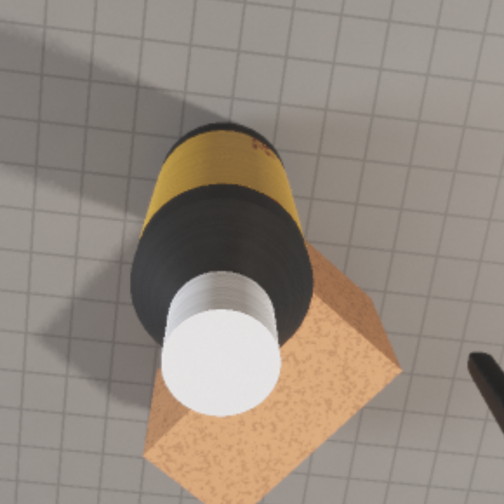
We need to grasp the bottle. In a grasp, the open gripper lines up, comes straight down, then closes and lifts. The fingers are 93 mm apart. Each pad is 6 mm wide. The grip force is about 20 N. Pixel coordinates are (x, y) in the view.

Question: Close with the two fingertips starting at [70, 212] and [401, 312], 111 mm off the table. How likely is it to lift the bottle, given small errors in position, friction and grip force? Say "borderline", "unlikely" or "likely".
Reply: unlikely
